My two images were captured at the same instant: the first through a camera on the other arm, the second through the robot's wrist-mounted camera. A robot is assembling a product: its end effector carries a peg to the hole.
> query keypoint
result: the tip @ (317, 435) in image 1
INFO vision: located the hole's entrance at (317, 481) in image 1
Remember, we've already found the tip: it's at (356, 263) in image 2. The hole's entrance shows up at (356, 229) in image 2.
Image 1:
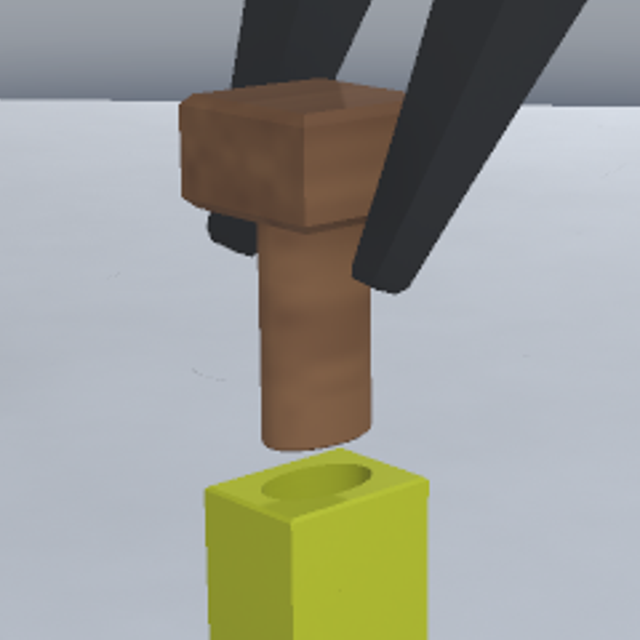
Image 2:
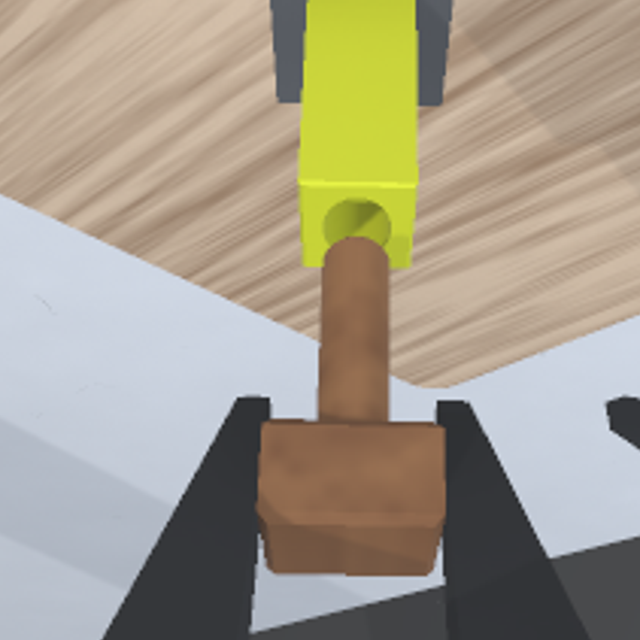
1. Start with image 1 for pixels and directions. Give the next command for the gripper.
It's lined up and straight, so push it straight in.
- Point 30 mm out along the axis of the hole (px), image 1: (313, 192)
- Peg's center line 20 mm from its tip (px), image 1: (314, 243)
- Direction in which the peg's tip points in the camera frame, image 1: [-0.01, 0.94, 0.35]
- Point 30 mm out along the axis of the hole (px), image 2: (352, 465)
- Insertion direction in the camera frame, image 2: [0.01, -0.84, 0.54]
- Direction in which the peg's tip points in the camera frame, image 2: [0.01, -0.84, 0.54]
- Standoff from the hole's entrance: 4.9 mm
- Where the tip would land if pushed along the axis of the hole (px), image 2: (357, 228)
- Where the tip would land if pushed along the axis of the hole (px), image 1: (317, 481)

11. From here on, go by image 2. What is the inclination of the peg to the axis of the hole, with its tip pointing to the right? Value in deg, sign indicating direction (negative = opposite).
0
